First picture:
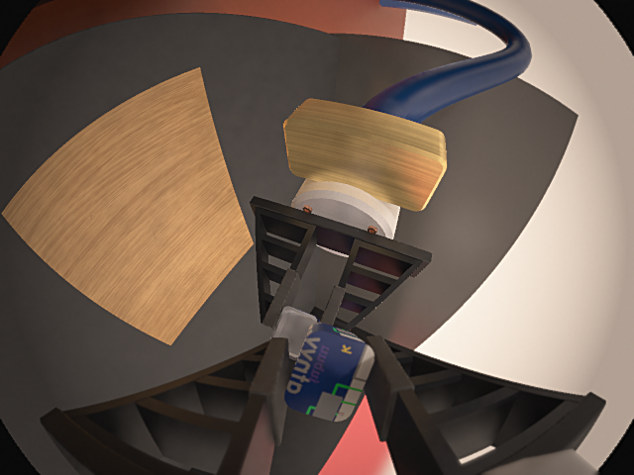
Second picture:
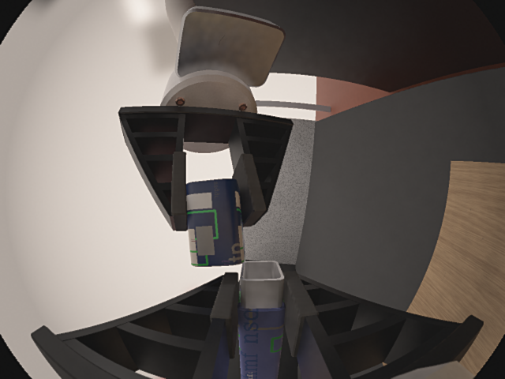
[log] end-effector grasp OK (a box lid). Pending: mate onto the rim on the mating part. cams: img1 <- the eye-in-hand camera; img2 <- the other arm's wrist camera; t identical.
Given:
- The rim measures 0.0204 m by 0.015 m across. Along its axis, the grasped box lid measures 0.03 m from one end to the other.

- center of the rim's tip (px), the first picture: [292, 333]
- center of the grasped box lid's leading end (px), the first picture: [325, 355]
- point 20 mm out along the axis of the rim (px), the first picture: [283, 331]
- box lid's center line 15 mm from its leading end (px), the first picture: [326, 365]
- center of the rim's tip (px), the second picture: [261, 269]
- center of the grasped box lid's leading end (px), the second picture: [221, 260]
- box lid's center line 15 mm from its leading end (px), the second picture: [217, 223]
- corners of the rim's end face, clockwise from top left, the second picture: [242, 261], [277, 260], [285, 279], [239, 280]
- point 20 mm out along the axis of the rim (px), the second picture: [261, 218]
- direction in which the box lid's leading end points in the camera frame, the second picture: [0.10, 0.98, -0.20]
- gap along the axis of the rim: 2 mm
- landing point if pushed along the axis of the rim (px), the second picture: [221, 265]
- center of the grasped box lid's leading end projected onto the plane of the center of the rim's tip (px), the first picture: [325, 355]
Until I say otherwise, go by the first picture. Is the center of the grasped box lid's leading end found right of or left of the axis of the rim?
right
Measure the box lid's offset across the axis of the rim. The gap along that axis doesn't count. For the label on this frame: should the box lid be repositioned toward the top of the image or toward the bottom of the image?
Top
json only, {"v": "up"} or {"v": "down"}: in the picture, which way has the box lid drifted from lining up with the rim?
{"v": "down"}
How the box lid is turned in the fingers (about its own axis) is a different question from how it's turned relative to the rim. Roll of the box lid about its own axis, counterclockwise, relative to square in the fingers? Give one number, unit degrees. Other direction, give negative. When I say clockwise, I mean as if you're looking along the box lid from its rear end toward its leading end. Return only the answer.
-20
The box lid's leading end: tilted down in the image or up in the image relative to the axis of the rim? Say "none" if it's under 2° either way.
up
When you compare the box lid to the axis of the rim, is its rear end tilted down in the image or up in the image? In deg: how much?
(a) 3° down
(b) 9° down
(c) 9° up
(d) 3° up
b
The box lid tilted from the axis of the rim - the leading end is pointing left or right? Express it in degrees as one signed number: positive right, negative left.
-2
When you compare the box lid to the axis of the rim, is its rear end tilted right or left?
right
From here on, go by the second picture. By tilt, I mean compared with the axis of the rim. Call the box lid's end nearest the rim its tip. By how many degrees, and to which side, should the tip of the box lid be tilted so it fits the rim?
5° to the left
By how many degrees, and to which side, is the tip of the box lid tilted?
5° to the right
